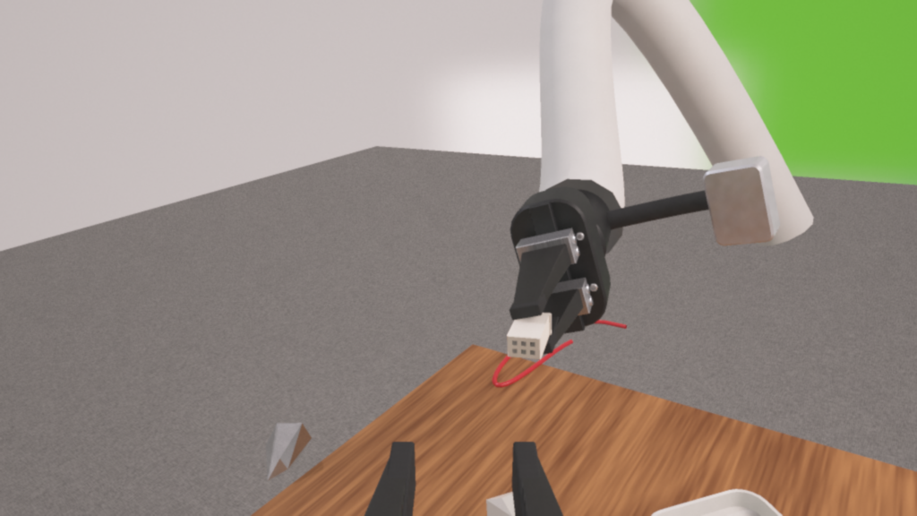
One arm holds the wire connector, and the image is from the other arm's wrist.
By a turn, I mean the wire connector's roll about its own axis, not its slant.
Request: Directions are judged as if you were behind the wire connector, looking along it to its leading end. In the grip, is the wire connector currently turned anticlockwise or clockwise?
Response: anticlockwise
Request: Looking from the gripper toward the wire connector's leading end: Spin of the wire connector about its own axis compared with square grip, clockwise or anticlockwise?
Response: anticlockwise
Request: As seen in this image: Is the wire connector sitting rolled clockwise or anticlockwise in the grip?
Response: clockwise
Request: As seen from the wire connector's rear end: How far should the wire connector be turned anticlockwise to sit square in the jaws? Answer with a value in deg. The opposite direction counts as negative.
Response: -14.5
